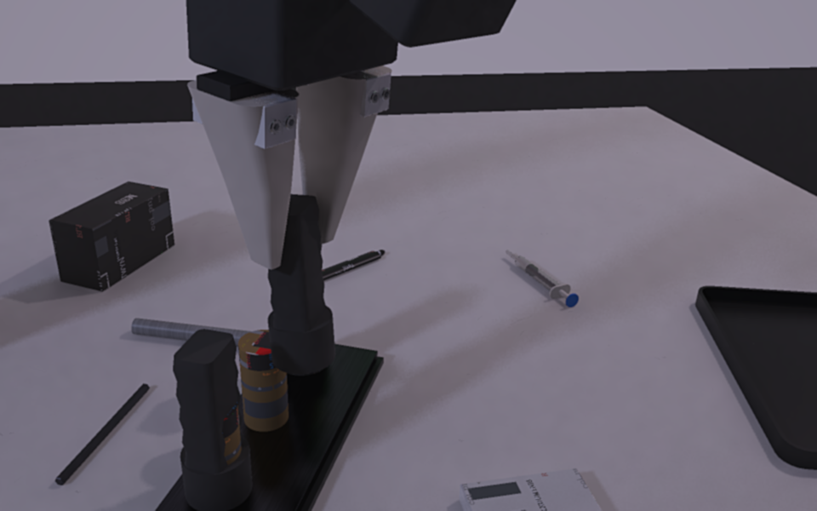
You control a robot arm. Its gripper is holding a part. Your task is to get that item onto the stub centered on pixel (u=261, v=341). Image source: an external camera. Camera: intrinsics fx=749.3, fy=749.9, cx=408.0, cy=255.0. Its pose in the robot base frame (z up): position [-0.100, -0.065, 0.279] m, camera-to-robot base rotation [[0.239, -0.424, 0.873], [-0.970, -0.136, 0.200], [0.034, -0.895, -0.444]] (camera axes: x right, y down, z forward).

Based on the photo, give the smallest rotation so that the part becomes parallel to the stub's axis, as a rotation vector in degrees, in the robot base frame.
[3, 0, 0]

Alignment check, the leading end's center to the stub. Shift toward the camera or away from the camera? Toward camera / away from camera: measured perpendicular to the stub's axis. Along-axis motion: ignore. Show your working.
Leading end at [303, 356], stub at [261, 341]
Gap along the axis ≈ 1.7 mm
Pushed straight on, it lands at [304, 359]
Its miss has a component of 20.5 px toward the camera
Scale that way ≈ 1.07 px/mm
Offset = 20.5 / 1.07 = 19.2 mm
Final answer: Away

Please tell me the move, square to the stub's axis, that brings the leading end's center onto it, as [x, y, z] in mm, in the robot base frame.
[8.9, 27.1, 0.0]

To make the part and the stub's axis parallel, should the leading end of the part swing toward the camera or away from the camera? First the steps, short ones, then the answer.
Leading end at [303, 356]
50 mm back along its center line: [295, 268]
If it were straight, that would be at [301, 269]
The difference has a component of 1.3 px away from the camera
At about 0.96 px/mm, that's 1.3 / 0.96 = 1.4 mm
Its upper end leans asin(1.4 / 50) = 2° that way, so its leading end points toward the camera
Final answer: Away

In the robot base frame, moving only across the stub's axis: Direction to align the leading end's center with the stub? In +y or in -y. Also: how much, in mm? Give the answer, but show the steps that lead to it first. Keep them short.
Move right ≈ -21.1 mm, along [0.41, -0.91, 0.00]
Move away from the camera ≈ 19.1 mm, along [0.91, 0.41, 0.00]
y: -21.1 × -0.91 + 19.1 × 0.41 = 27.0 mm
Final answer: +y, 27.0 mm

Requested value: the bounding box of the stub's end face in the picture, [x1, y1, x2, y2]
[238, 329, 284, 354]

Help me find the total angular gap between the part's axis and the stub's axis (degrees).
3°
